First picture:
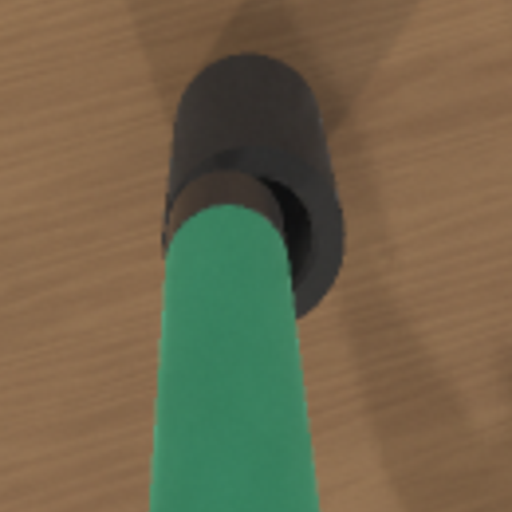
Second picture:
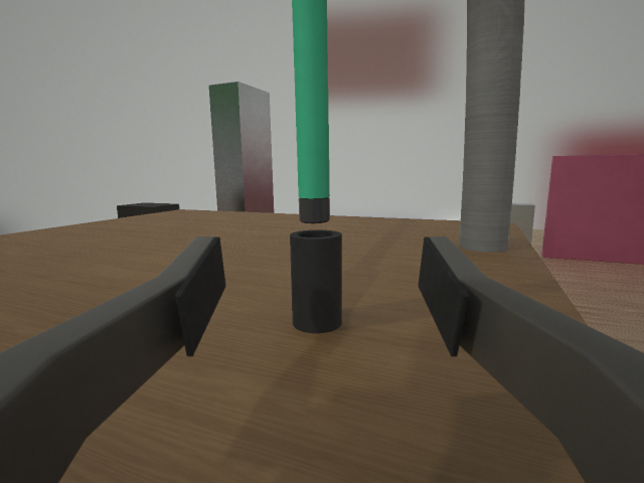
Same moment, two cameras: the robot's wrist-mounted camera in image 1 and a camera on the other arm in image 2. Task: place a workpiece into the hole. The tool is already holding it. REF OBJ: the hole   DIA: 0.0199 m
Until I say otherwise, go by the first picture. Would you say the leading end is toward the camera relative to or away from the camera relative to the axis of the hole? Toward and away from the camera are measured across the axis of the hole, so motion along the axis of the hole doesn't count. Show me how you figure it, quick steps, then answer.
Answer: The first picture: leading end at (225, 225), hole at (253, 238)
The second picture: leading end at (314, 221), hole at (315, 234)
Let g be the gap along the axis, d the offset away from the first picture's camera, and s the offset to the right in the first picture
s ≈ -4.6 mm
In the first picture it looks -2.1 mm out along the axis: 0.37 g + 0.93 d + 0.02 s = -2.1
In the second picture it looks 7.9 mm out along the axis: 0.98 g - 0.14 d - 0.11 s = 7.9
Solving: g = 6.8 mm, d = -4.9 mm
Answer: Toward

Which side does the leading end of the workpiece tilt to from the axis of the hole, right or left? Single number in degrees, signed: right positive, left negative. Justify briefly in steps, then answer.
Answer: Leading end at (225, 225)
50 mm back along its center line: (230, 392)
If it were straight, that would be at (226, 382)
The difference has a component of 4.2 px right
At about 7.81 px/mm, that's 4.2 / 7.81 = 0.5 mm
Its rear end leans asin(0.5 / 50) = 1° that way, so its leading end points left
Answer: -1

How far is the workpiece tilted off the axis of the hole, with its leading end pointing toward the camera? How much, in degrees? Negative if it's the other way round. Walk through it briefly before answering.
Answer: Leading end at (225, 225)
50 mm back along its center line: (230, 392)
If it were straight, that would be at (226, 382)
The difference has a component of 10.0 px away from the camera
At about 7.94 px/mm, that's 10.0 / 7.94 = 1.3 mm
Its rear end leans asin(1.3 / 50) = 1° that way, so its leading end points toward the camera
Answer: 1

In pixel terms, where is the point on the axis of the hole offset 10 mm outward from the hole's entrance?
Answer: (255, 263)

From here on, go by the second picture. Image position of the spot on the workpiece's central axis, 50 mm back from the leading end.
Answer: (312, 136)

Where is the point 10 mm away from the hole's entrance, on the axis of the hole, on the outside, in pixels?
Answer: (315, 217)

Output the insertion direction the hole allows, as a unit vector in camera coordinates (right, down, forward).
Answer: [0.01, 0.98, 0.20]

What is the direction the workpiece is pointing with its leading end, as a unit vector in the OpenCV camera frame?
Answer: [0.02, 0.97, 0.22]

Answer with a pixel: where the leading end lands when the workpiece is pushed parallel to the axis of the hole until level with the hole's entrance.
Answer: (314, 232)

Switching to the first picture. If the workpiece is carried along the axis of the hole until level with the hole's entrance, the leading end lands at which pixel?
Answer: (225, 209)
